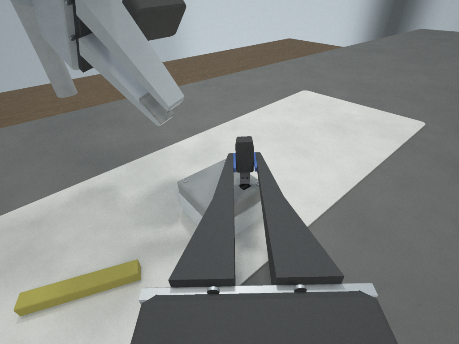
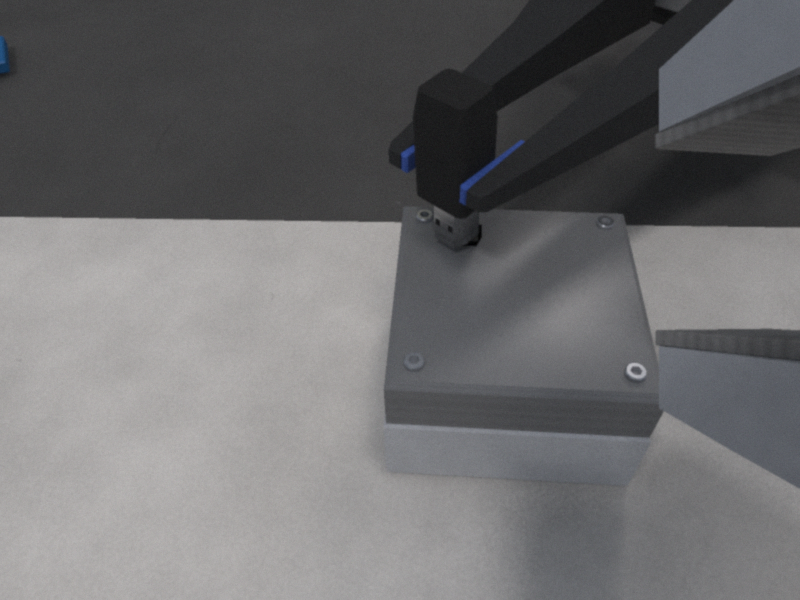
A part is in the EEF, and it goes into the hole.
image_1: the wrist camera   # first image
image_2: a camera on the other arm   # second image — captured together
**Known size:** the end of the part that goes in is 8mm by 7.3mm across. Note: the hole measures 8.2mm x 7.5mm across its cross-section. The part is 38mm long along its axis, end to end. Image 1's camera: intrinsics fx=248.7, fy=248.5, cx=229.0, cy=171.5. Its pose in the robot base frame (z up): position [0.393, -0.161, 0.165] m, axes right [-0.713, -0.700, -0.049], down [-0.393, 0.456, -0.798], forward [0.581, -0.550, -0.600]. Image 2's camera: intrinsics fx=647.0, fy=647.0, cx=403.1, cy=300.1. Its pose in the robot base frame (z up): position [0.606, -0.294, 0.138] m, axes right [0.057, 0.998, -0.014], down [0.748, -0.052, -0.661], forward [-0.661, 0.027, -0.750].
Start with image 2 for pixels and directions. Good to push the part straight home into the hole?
No. Swing the part's top 2° to the right and 2° further from the camera, pivoting on its tip. Roll it 38° anticlockwise, as seen from its top. Move the part 2 mm to the right and 3 mm further from the camera. Then guide it straight in.
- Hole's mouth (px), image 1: x=244, y=185
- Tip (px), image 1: x=244, y=181
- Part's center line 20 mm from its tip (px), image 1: x=244, y=160
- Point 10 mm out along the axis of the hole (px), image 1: x=244, y=176
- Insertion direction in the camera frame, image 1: [0.05, 0.80, 0.60]
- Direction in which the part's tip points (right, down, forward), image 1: [0.04, 0.83, 0.55]
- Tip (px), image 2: x=454, y=234
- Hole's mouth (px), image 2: x=464, y=234
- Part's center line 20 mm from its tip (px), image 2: x=454, y=165
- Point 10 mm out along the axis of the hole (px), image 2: x=466, y=201
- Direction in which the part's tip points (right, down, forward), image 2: [0.06, 0.63, 0.77]
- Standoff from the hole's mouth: 2 mm
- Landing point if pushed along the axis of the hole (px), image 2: x=454, y=241
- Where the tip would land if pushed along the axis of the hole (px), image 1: x=244, y=183
